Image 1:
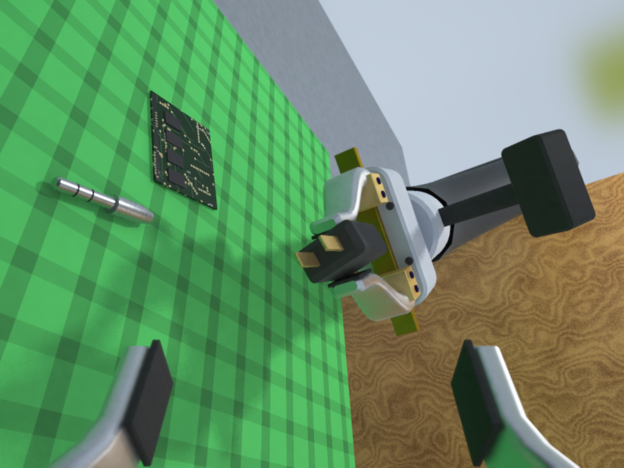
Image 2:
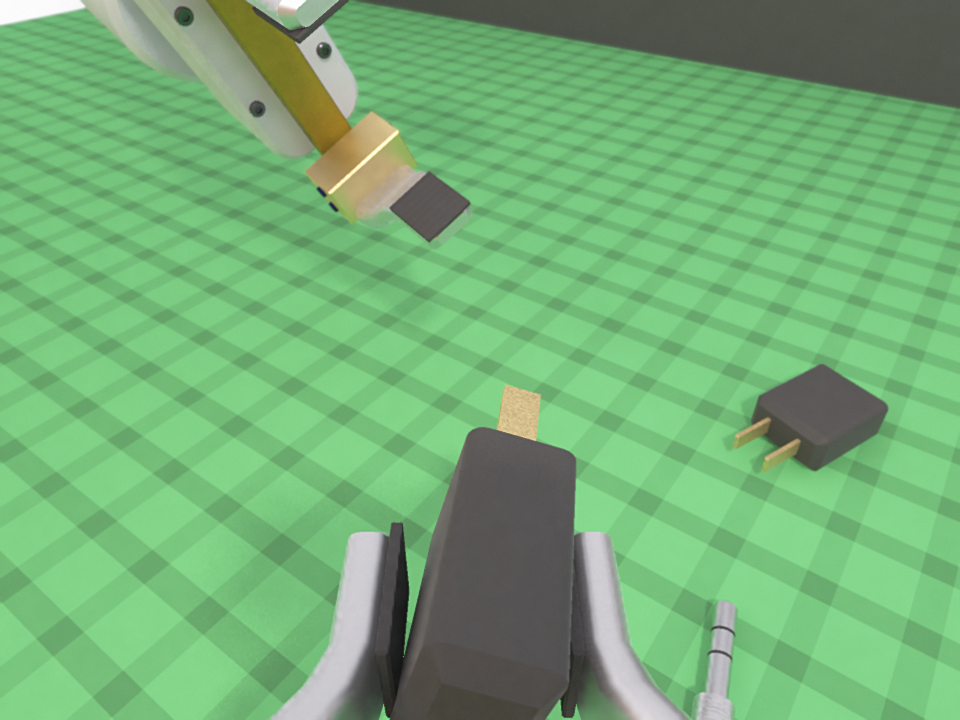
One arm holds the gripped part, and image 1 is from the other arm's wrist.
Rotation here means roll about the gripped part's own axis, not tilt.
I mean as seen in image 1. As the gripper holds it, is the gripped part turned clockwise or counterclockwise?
Counterclockwise
